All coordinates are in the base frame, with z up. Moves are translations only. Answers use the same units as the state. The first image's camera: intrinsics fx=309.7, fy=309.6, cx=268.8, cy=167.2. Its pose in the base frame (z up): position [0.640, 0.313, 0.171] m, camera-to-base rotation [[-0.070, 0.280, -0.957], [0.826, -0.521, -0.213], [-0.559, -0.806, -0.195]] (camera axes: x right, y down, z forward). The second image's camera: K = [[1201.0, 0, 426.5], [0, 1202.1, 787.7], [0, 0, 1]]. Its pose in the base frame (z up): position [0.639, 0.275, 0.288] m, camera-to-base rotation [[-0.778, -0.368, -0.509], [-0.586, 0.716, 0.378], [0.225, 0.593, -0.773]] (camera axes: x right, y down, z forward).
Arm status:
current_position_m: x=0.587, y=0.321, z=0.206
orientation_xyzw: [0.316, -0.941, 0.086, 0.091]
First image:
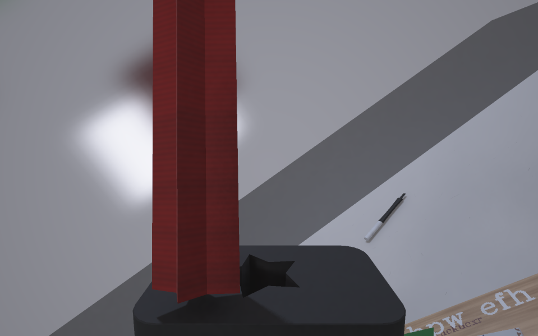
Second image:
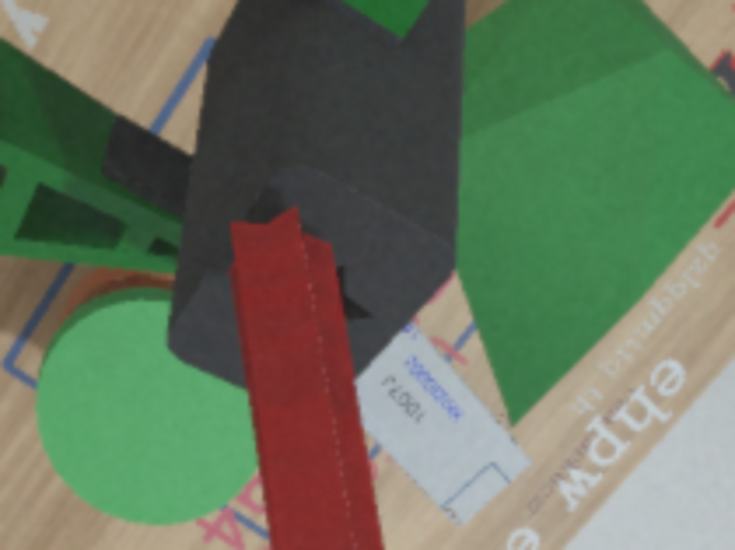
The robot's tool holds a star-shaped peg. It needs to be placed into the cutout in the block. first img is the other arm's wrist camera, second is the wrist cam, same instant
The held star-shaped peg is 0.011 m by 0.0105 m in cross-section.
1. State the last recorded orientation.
[0.316, -0.941, 0.086, 0.091]

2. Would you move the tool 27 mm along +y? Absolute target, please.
x=0.587, y=0.348, z=0.206

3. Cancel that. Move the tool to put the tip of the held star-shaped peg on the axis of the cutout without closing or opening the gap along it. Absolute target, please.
x=0.578, y=0.326, z=0.202
